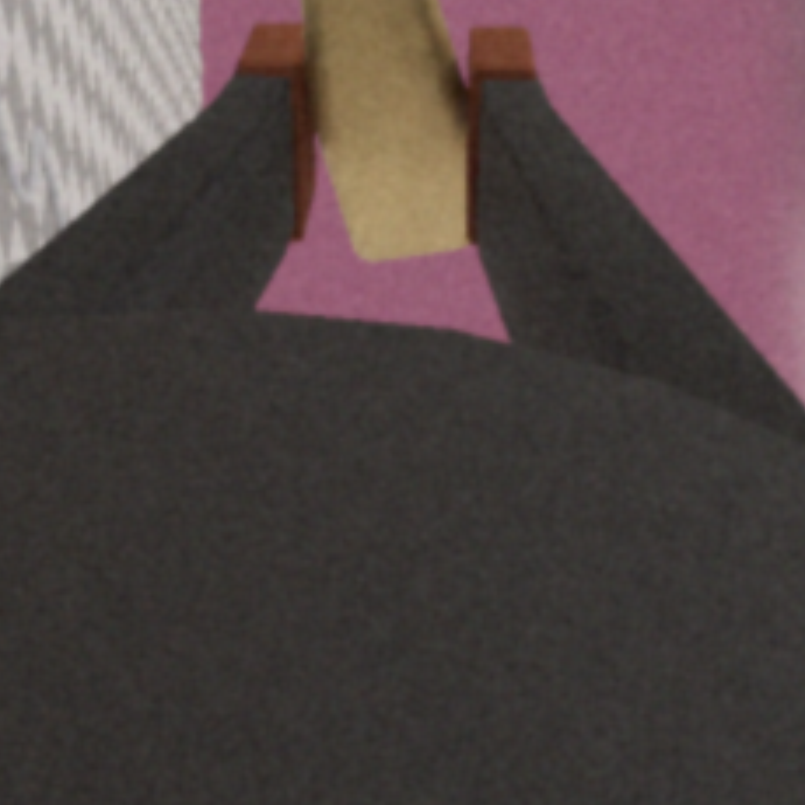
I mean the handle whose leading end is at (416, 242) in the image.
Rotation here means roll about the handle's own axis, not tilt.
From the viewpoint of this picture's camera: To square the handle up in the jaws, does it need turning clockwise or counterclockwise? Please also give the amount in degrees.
clockwise, 9 degrees

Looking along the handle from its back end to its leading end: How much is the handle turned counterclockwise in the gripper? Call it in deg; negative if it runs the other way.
9

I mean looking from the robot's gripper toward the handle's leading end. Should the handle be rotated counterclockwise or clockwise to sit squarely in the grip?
clockwise
